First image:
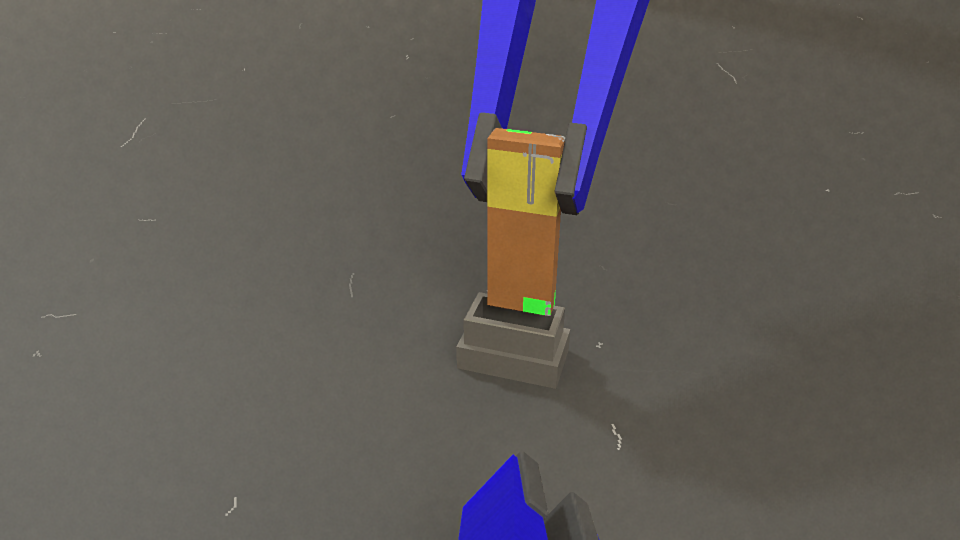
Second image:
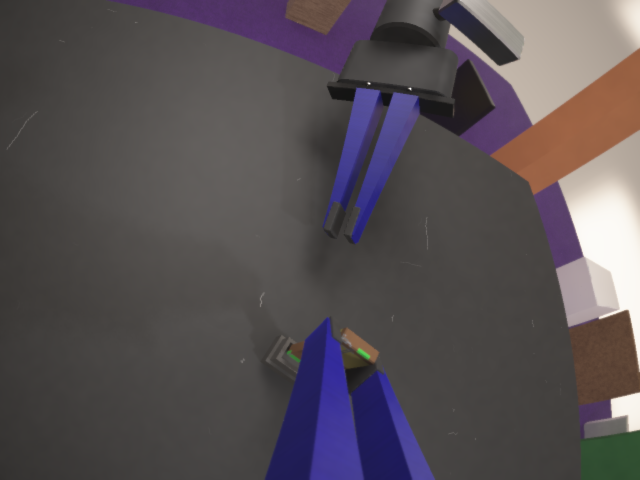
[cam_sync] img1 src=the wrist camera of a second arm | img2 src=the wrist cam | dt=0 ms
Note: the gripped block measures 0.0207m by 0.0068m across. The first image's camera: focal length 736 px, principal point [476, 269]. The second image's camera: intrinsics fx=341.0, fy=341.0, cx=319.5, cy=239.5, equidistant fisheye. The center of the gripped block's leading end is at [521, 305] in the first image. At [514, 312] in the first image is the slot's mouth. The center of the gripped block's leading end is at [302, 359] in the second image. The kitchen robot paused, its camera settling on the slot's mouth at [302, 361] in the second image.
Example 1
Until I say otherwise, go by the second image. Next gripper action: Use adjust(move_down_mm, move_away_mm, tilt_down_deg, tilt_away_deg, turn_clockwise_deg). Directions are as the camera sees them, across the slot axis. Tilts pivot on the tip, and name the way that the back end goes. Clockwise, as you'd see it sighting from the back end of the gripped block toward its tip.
adjust(1.5, 1.4, 0, 0, 0)
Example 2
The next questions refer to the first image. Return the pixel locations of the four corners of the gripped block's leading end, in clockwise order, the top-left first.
[494, 295], [552, 306], [548, 316], [489, 305]
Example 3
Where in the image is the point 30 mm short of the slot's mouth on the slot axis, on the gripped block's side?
[517, 234]
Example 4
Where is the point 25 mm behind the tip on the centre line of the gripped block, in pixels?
[523, 239]
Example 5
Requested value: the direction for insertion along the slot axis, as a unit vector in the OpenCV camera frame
[0.01, 0.83, 0.56]
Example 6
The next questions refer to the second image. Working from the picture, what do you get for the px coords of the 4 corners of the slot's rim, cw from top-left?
[290, 342], [322, 365], [314, 380], [281, 357]
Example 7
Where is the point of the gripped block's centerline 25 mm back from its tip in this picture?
[323, 354]
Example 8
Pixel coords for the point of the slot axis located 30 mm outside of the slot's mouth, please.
[327, 356]
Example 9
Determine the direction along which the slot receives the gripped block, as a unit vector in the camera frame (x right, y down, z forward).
[-0.49, 0.39, 0.78]
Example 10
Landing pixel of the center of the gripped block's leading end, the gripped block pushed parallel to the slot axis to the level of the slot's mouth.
[299, 359]
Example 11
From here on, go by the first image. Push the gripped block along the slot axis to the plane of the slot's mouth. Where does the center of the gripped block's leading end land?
[520, 314]
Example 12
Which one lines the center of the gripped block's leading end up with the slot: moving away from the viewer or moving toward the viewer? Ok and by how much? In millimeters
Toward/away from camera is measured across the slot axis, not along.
0.6 mm away
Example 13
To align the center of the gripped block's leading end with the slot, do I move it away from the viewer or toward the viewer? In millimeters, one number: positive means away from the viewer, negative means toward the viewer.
+0.6
